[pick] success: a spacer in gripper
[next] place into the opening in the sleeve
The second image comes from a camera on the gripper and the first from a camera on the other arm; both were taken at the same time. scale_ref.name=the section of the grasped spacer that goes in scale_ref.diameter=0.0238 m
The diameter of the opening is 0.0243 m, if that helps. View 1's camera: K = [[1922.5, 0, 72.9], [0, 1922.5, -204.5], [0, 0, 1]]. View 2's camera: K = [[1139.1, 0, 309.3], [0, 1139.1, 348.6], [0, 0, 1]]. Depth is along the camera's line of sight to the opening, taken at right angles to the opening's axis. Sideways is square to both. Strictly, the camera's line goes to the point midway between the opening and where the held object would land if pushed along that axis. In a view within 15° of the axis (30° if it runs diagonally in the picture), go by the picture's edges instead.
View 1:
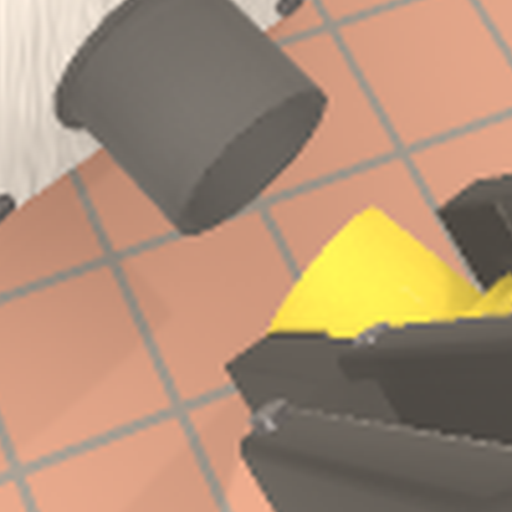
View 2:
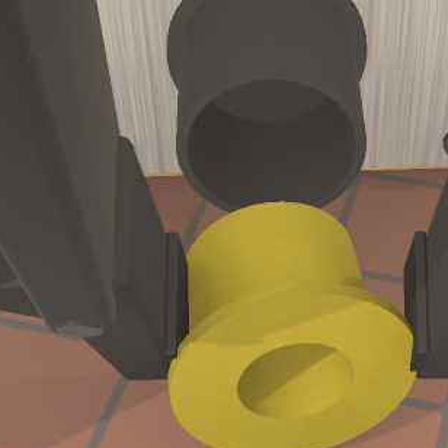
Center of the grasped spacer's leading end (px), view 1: [321, 277]
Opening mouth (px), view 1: [253, 163]
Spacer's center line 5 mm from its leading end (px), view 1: [351, 301]
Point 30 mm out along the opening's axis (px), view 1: [411, 328]
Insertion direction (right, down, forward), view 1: [-0.63, -0.62, 0.47]
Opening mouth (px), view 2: [271, 149]
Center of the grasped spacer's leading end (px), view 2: [269, 266]
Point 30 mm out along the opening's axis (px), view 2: [279, 304]
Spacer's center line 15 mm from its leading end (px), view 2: [287, 347]
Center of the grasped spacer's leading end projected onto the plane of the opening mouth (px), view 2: [266, 189]
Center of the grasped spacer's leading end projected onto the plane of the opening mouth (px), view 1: [242, 192]
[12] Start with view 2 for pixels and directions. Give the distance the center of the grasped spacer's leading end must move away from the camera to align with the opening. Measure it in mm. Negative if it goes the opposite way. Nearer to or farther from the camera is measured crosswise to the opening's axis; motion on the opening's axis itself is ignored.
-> -7.5
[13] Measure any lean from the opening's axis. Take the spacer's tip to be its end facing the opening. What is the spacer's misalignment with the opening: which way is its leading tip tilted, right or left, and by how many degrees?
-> Left, 7 degrees
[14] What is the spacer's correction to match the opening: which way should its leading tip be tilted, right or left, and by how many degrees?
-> Right, 7 degrees
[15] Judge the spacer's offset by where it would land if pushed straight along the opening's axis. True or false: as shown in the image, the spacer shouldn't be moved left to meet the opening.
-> True
